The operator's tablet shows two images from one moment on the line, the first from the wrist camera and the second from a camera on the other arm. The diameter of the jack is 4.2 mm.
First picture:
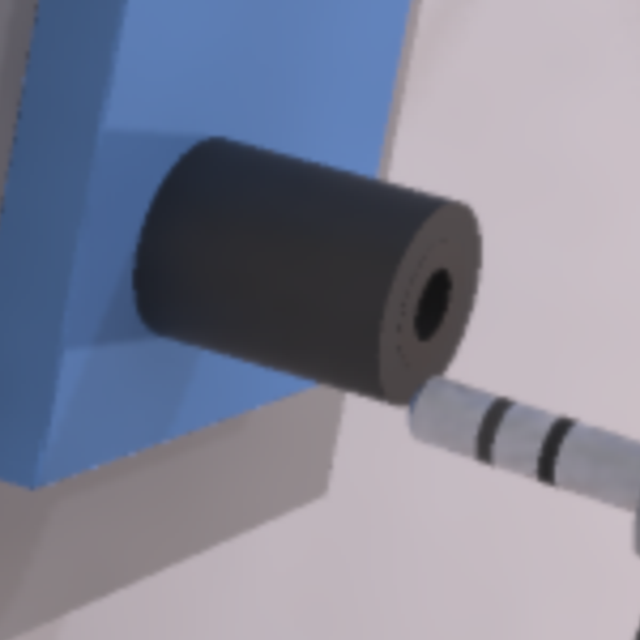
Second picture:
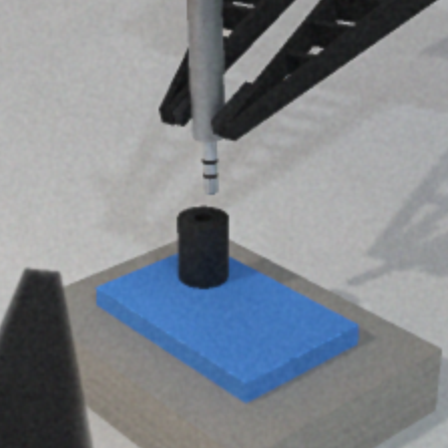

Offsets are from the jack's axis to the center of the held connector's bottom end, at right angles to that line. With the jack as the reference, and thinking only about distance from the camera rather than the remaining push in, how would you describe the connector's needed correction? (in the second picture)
Closer to the camera
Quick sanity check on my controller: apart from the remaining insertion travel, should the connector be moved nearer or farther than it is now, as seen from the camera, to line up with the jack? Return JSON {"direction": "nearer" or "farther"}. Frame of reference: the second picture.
{"direction": "nearer"}
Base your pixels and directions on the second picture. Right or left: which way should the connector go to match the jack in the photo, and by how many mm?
Left, 2 mm
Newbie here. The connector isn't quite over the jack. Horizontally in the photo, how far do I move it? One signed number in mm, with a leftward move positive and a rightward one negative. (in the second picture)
+2 mm
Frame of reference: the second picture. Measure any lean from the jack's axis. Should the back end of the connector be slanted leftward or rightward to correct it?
It should be slanted rightward.
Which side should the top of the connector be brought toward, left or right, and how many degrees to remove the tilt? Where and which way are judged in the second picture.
Right, 2°
